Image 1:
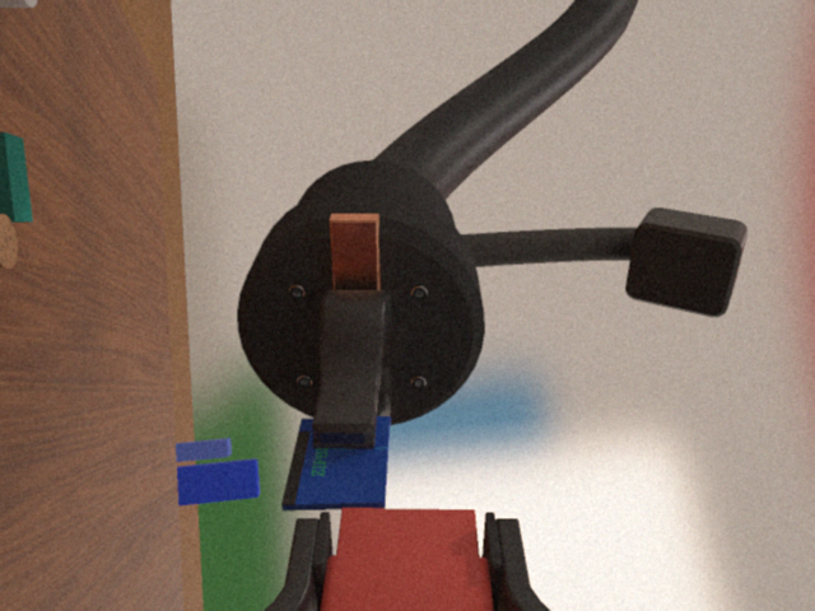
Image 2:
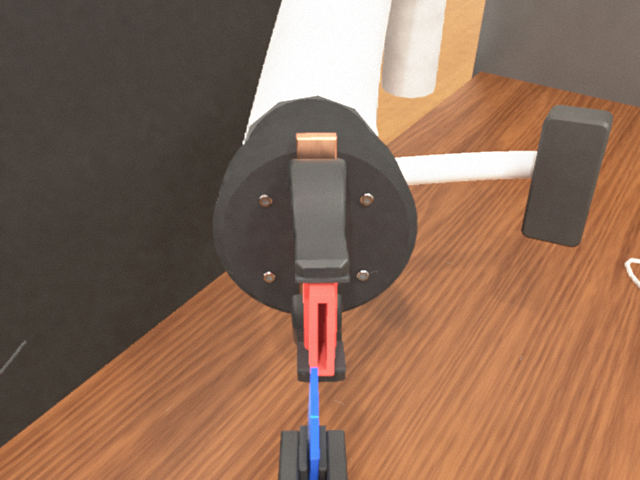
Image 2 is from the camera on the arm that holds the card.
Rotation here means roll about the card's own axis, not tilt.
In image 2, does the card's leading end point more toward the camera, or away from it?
away
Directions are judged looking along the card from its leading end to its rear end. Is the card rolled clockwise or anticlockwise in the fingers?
anticlockwise
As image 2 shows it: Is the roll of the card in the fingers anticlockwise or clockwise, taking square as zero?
clockwise
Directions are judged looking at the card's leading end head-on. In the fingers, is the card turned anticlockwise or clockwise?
anticlockwise
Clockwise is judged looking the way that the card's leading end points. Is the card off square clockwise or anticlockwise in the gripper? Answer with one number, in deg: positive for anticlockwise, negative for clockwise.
-3
